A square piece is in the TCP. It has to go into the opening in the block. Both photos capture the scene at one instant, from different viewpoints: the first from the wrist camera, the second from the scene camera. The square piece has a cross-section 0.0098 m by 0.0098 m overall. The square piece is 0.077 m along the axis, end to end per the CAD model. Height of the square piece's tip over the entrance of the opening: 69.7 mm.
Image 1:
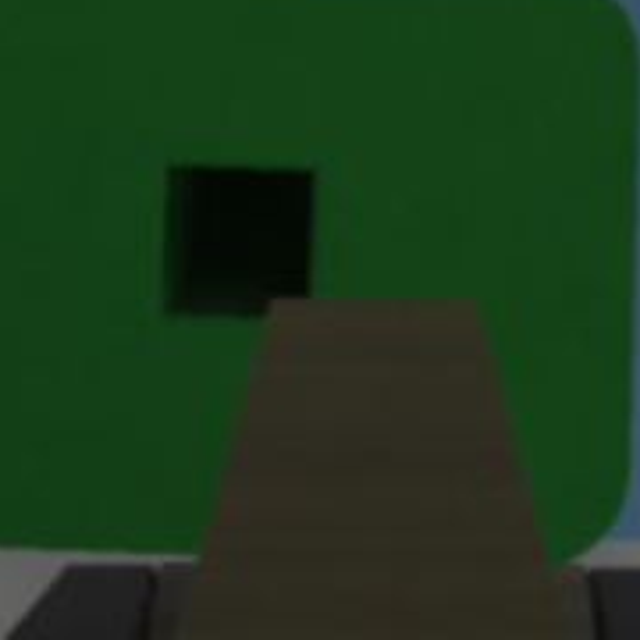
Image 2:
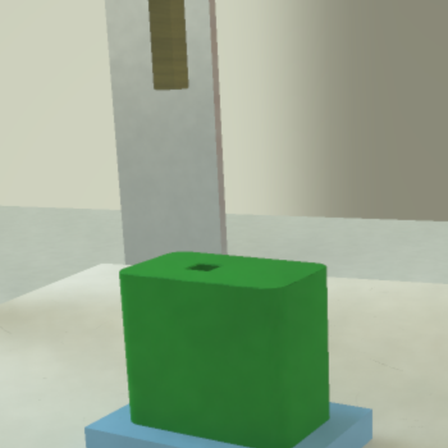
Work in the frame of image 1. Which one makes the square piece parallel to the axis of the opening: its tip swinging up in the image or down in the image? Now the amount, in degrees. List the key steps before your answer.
Tip at (373, 400)
30 mm back along its center line: (372, 545)
If it were straight, that would be at (373, 539)
The difference has a component of 5.8 px down in the image
At about 27.78 px/mm, that's 5.8 / 27.78 = 0.2 mm
Its rear end leans asin(0.2 / 30) = 0° that way
Answer: 0 degrees

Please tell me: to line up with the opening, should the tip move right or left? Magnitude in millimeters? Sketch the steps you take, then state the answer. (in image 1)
Tip at (373, 400), opening at (236, 242)
Gap along the axis ≈ 69.7 mm
Pushed straight in, it lands at (373, 242)
Its miss has a component of 136.8 px right
Scale that way ≈ 13.32 px/mm
Offset = 136.8 / 13.32 = 10.3 mm
Answer: Left, 10.3 mm

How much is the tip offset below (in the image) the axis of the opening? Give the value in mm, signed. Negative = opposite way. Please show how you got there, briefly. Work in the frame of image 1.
Tip at (373, 400), opening at (236, 242)
Gap along the axis ≈ 69.7 mm
Pushed straight in, it lands at (373, 242)
Its miss has a component of 1.0 px up in the image
Scale that way ≈ 13.45 px/mm
Offset = 1.0 / 13.45 = 0.1 mm
Answer: -0.1
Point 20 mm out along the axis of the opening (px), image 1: (220, 275)
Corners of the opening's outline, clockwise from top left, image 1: (165, 165), (313, 170), (308, 320), (159, 315)
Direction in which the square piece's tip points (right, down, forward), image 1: [0.02, 0.06, 1.00]
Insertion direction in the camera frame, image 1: [0.02, 0.07, 1.00]
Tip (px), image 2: (171, 89)
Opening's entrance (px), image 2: (203, 266)
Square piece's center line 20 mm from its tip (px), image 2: (168, 35)
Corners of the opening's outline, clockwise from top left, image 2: (184, 268), (200, 262), (223, 265), (207, 271)
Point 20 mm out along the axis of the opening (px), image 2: (201, 217)
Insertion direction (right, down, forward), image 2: [0.03, 0.96, 0.27]
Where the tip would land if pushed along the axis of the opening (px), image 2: (182, 265)
